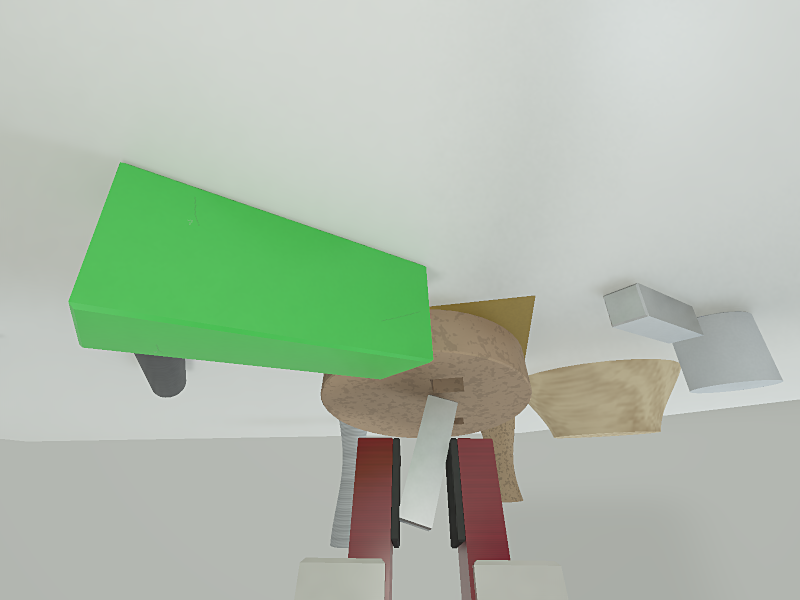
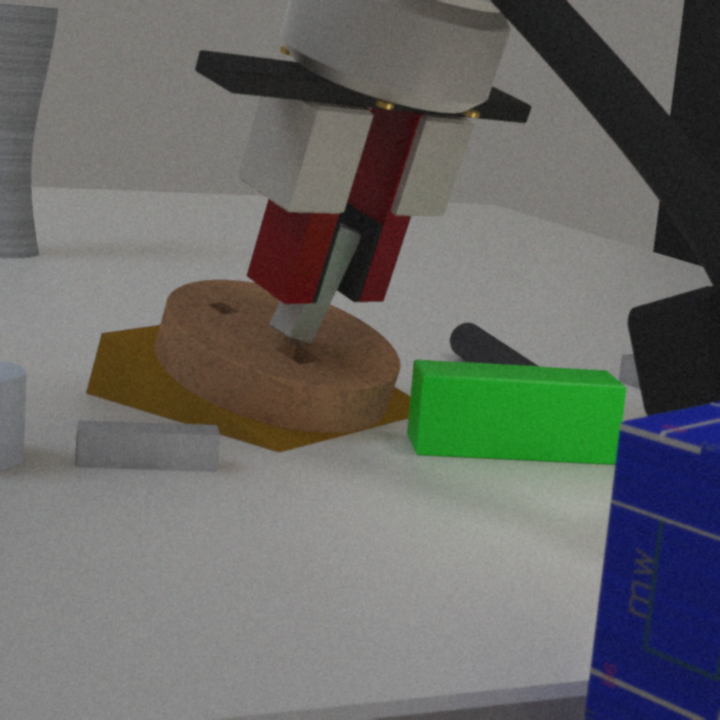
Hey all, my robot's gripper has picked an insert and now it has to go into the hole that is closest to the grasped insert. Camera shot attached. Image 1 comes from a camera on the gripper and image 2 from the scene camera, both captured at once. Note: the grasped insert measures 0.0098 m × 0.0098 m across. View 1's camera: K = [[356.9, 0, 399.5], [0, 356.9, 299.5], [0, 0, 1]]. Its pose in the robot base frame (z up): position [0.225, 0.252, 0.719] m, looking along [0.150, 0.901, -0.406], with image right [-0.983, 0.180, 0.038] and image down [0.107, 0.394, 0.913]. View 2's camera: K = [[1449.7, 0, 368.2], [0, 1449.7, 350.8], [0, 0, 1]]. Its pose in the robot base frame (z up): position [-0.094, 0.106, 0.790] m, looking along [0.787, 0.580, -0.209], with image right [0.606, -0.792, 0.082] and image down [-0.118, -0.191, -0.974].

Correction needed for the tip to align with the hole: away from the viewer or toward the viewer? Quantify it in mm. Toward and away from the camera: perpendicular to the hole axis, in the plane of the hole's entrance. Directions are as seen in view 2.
Toward, 6 mm
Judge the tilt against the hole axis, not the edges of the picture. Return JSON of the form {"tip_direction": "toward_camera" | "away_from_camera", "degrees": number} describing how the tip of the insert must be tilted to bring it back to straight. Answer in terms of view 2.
{"tip_direction": "away_from_camera", "degrees": 14.2}
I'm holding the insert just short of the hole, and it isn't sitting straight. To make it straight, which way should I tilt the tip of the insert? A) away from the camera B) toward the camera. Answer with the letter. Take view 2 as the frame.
A
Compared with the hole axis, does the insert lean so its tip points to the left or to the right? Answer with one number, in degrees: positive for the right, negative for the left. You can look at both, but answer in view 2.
-8.2
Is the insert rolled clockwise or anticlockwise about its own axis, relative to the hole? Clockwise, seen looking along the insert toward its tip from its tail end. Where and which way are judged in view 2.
Clockwise
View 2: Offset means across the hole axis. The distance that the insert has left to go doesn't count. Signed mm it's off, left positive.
4 mm
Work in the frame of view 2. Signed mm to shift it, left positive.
-4 mm
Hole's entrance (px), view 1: (447, 385)
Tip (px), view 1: (442, 402)
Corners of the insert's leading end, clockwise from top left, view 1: (430, 394), (456, 401), (453, 410), (428, 403)
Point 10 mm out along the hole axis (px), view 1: (449, 415)
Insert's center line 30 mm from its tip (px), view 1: (419, 500)
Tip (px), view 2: (289, 335)
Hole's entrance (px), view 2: (298, 354)
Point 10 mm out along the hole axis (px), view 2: (307, 324)
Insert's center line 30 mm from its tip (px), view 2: (332, 244)
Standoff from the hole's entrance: 3 mm
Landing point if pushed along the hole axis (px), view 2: (287, 343)
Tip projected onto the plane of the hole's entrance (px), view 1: (441, 395)
